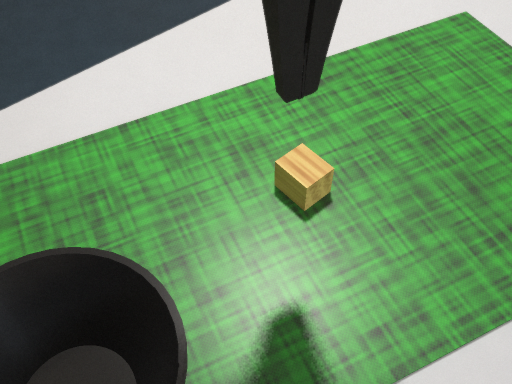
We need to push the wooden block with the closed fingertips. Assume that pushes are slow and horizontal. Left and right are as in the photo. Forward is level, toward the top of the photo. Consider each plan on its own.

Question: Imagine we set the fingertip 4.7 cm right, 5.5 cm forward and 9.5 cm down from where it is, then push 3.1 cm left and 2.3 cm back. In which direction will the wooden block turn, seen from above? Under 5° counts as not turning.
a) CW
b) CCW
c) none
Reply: a

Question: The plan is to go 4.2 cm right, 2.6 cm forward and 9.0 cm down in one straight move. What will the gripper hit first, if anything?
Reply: Nothing

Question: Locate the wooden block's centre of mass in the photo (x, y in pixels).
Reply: (303, 176)

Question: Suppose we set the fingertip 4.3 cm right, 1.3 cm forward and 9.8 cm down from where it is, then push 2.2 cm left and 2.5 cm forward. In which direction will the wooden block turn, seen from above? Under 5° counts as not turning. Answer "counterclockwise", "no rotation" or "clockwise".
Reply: counterclockwise
